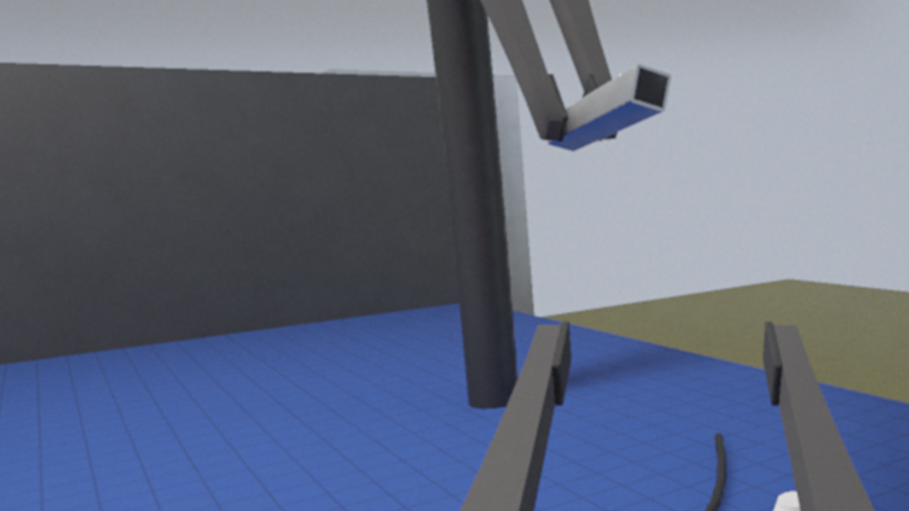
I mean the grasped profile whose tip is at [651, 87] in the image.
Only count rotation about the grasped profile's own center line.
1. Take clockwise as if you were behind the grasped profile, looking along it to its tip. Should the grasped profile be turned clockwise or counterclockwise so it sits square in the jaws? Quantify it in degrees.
Clockwise, 16°

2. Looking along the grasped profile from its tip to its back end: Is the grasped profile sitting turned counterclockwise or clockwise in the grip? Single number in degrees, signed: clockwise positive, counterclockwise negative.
16

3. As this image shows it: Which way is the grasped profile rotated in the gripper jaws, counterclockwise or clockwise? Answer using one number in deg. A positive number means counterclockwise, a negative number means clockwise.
-16

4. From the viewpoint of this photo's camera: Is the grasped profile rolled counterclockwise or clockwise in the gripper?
Clockwise
